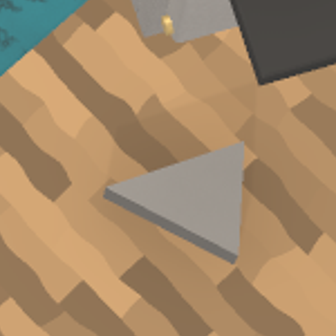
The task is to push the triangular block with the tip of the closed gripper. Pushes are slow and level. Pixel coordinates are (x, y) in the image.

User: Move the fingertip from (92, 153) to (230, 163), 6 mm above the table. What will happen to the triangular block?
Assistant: It slides, and turns clockwise by about 10° (seen from above).
